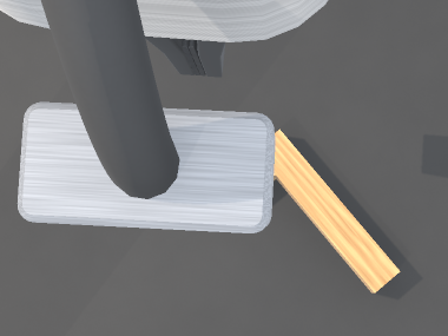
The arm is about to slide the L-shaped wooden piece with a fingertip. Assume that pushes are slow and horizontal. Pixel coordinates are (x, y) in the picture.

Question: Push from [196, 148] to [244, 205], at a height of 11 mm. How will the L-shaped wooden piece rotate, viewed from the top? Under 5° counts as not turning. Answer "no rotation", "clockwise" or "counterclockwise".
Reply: counterclockwise
